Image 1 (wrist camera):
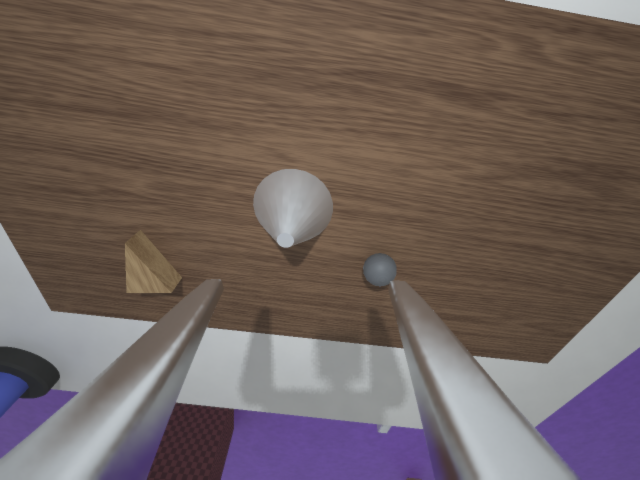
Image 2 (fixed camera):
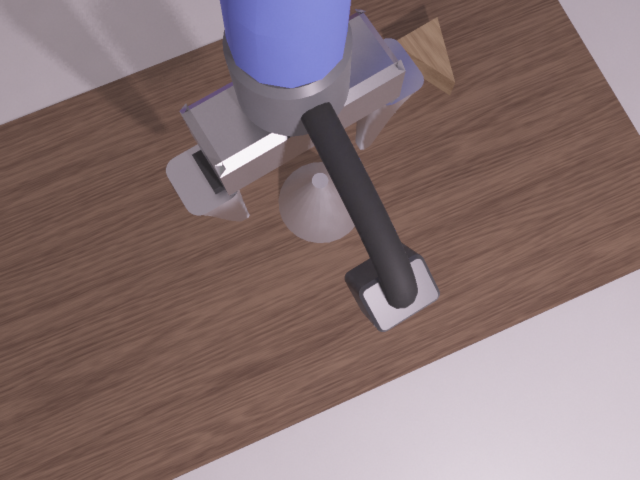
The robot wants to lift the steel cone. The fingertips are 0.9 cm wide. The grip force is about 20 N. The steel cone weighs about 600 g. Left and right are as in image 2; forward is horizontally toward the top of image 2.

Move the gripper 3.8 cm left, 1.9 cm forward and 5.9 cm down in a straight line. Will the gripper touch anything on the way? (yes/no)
no
